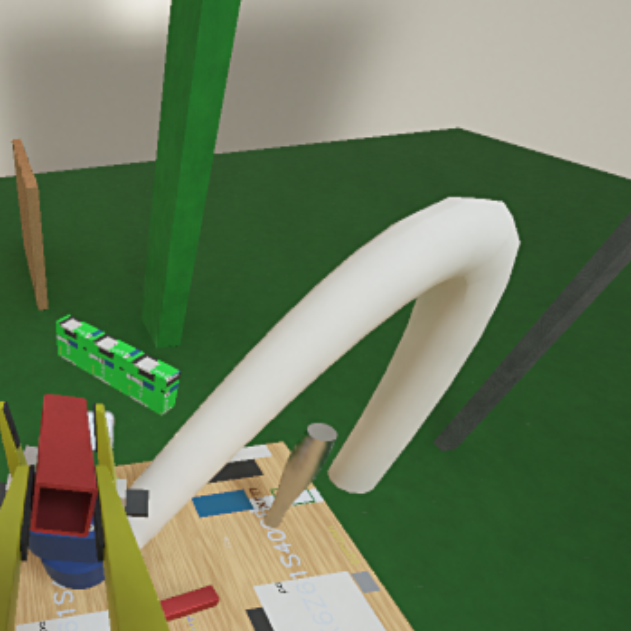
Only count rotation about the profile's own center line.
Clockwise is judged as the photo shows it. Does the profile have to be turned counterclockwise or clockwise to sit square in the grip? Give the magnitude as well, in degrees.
counterclockwise, 8 degrees
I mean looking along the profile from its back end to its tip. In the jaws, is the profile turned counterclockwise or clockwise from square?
clockwise
